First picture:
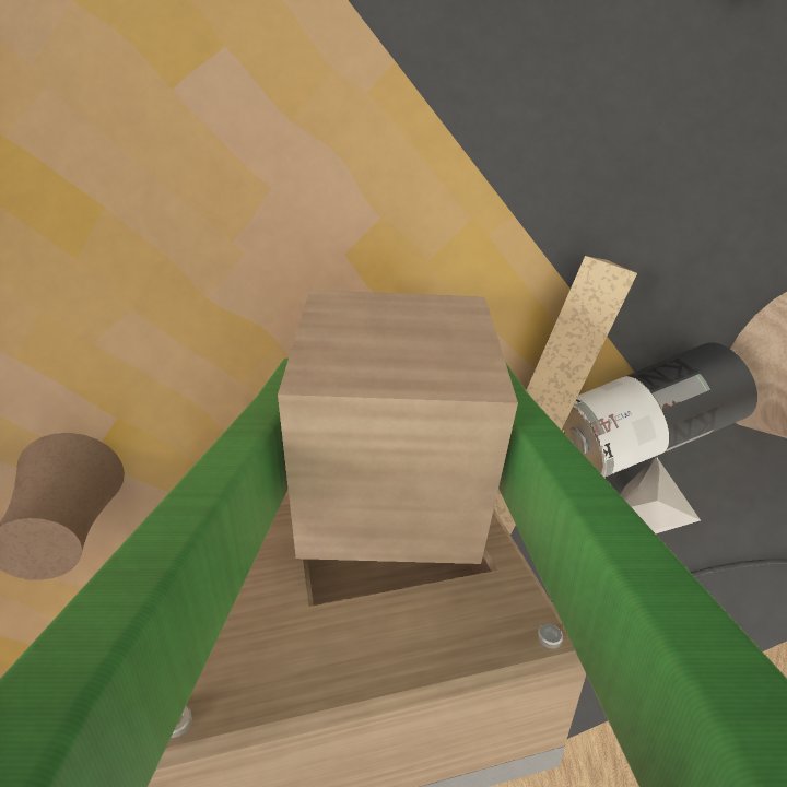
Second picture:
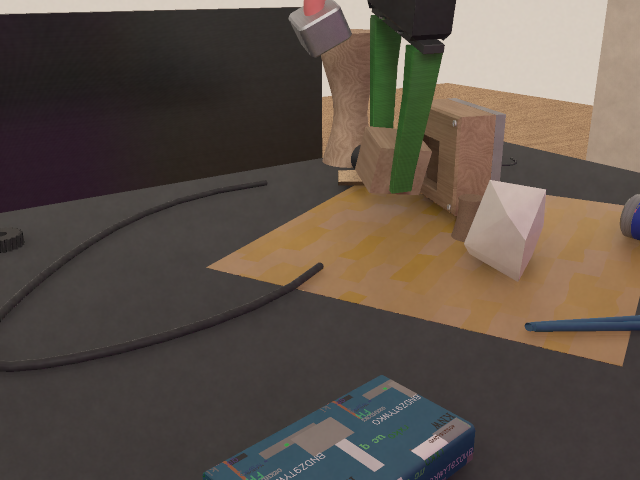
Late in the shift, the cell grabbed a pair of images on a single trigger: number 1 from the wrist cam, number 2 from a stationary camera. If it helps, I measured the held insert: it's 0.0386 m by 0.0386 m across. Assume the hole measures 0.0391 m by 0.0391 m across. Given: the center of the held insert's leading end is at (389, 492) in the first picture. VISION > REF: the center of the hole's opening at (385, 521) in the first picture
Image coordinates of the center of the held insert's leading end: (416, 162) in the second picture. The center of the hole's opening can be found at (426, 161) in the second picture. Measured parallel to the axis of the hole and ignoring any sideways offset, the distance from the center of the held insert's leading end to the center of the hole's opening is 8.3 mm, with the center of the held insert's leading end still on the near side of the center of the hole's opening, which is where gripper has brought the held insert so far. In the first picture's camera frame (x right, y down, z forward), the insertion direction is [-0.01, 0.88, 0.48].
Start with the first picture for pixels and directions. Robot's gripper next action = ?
Swing the held insert's rear end 7.6° away from the viewer, pivoting on its leading end. Twist it 13.8° anticlockwise, as seen from its rear end. Move the held insert 1.1 mm to the left and 1.0 mm toward the viewer. Then push it straight in.
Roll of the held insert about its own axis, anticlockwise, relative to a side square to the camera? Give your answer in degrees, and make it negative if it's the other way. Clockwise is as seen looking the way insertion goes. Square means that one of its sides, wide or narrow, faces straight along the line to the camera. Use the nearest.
1.8
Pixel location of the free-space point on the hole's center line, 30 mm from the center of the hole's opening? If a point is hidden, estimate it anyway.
(384, 416)
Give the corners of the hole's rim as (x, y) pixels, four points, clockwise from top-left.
(297, 483), (436, 463), (491, 567), (313, 601)
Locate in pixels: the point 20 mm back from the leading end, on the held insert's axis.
(393, 427)
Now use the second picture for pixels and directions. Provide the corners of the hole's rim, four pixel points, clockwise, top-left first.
(417, 132), (438, 142), (436, 191), (415, 178)
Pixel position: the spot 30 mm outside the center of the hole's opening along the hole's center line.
(391, 163)
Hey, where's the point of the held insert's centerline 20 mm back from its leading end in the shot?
(393, 160)
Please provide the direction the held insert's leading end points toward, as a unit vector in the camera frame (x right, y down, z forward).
[0.95, 0.02, 0.32]
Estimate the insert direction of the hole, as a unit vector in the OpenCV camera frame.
[0.96, -0.11, 0.27]
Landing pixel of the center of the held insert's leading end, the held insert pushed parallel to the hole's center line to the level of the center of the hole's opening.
(425, 161)
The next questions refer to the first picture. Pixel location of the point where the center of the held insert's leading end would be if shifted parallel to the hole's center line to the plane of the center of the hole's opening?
(389, 518)
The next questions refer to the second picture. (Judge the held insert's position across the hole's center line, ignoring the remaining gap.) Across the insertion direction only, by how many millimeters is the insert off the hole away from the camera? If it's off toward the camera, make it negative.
+1.5 mm
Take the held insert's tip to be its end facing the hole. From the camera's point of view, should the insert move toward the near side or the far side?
Toward the near side.
